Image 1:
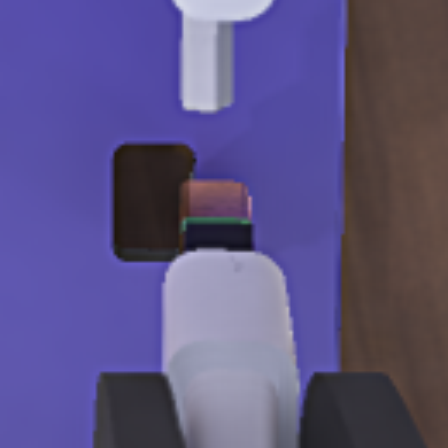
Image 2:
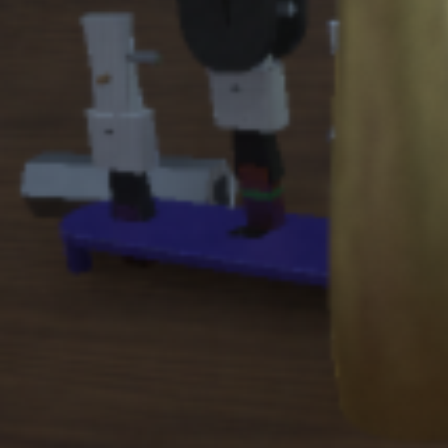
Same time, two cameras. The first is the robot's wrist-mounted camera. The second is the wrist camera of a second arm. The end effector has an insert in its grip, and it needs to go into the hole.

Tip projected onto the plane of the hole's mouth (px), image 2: (267,226)
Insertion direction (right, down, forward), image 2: [0.06, 0.96, 0.26]
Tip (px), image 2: (267,225)
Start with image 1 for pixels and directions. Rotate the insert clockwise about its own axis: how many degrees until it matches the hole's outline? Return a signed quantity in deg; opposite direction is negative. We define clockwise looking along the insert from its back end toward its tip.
0.0
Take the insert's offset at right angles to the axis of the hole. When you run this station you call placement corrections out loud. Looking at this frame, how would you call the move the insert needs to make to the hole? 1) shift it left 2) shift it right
1
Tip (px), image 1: (213,231)
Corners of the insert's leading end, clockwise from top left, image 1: (180,178), (248,180), (246,284), (179,282)
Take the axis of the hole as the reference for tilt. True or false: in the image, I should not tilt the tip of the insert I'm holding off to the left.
False
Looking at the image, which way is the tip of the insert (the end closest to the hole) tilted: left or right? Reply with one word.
right
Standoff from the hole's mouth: 0.3 mm
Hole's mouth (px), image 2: (248,232)
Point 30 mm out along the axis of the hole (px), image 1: (197,418)
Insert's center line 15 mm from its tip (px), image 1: (220,335)
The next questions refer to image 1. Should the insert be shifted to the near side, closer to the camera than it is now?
Yes
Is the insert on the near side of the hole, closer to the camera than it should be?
No
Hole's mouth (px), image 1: (153,203)
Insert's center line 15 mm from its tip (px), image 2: (256,149)
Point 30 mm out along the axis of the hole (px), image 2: (229,74)
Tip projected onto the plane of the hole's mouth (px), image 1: (213,229)
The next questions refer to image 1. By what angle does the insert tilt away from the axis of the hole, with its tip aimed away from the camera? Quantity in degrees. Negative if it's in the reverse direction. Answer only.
-0.3
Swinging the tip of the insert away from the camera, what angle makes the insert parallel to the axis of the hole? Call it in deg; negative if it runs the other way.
0.3
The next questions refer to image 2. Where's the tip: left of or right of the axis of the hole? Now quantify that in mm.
3.5 mm right
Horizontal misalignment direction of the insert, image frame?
right
